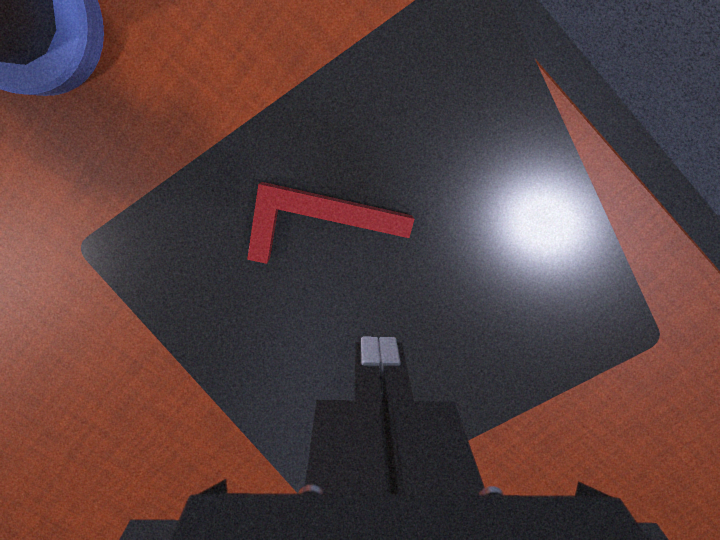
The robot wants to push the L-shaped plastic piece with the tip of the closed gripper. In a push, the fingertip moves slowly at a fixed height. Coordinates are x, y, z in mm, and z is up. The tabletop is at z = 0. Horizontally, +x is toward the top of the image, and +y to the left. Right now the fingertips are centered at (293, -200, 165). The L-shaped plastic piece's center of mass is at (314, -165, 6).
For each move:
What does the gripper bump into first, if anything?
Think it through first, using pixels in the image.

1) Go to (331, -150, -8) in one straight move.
Path of the gripper's tip: (377, 366) to (295, 189)
Height above the table: 165 mm to -8 mm
After 165 mm, a finger hits the L-shaped plastic piece at (309, 216).
Answer: The L-shaped plastic piece
